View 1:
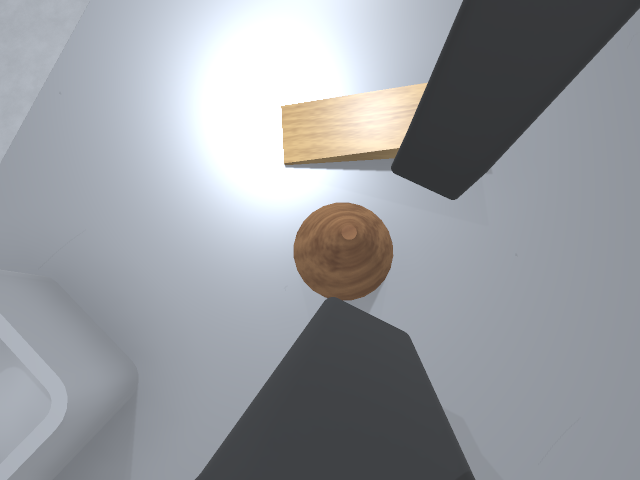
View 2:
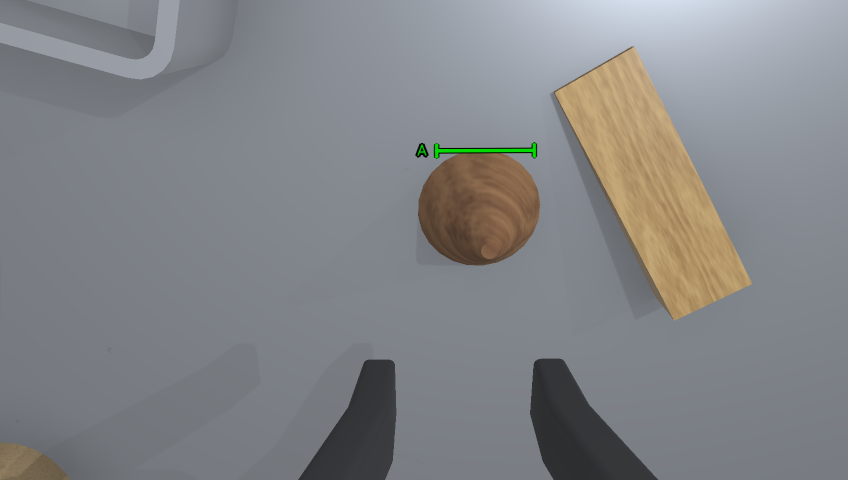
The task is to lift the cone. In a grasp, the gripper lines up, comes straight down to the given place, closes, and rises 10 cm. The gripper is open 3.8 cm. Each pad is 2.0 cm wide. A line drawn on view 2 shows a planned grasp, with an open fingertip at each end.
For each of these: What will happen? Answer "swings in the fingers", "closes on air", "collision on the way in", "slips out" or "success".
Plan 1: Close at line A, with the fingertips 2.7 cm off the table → closes on air
